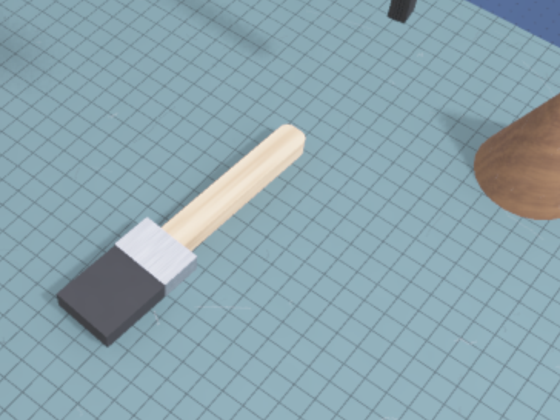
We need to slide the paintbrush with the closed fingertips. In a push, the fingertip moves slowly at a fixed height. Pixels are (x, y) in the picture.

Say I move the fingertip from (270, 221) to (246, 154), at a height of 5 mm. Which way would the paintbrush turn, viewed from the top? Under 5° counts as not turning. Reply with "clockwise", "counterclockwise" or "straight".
counterclockwise
